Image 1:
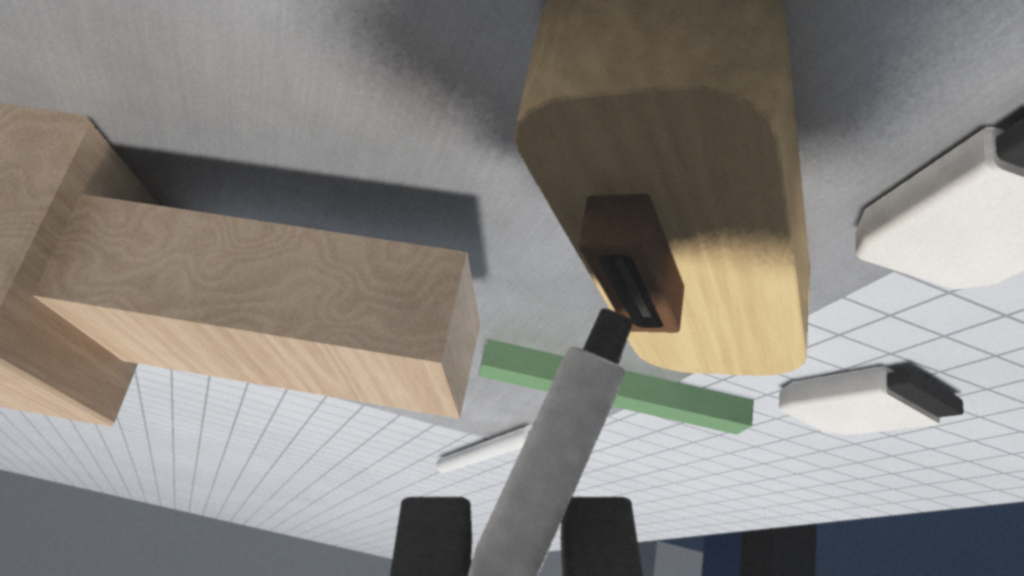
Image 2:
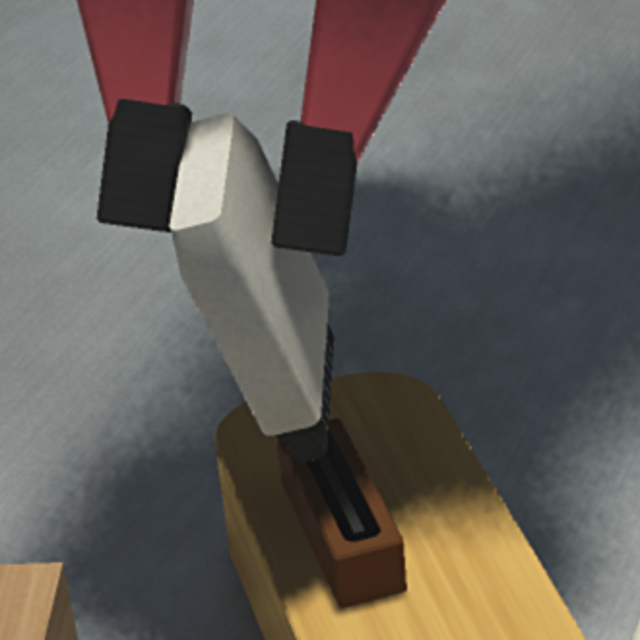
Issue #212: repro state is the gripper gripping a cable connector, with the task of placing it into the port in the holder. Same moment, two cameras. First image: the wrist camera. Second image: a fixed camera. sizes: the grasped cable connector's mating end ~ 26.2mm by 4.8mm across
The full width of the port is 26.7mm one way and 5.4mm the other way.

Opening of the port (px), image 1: (633, 294)
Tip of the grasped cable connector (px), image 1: (611, 336)
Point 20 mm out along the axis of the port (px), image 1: (617, 411)
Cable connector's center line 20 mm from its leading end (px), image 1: (556, 459)
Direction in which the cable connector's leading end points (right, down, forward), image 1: [0.43, -0.87, 0.26]
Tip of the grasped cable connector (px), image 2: (315, 397)
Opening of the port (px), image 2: (337, 483)
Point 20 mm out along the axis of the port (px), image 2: (326, 367)
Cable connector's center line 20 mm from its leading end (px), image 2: (263, 292)
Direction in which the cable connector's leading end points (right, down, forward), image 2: [0.25, 0.71, 0.66]
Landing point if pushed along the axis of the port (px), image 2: (321, 456)
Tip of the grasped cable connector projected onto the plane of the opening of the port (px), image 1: (620, 274)

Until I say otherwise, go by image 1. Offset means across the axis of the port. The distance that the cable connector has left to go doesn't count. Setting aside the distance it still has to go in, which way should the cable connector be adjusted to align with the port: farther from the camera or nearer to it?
Farther

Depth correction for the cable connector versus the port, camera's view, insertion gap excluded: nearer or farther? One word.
farther

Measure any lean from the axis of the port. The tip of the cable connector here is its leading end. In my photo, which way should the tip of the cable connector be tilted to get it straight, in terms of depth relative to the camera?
Away from the camera

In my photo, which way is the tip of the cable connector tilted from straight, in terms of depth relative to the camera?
Toward the camera

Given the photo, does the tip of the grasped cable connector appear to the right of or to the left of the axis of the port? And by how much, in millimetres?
Left, 2 mm

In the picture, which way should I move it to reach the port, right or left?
right

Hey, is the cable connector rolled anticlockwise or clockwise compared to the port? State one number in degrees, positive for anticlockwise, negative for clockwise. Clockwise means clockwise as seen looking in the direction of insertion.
-20.2

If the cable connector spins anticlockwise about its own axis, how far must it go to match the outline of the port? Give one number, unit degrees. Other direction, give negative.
20.2
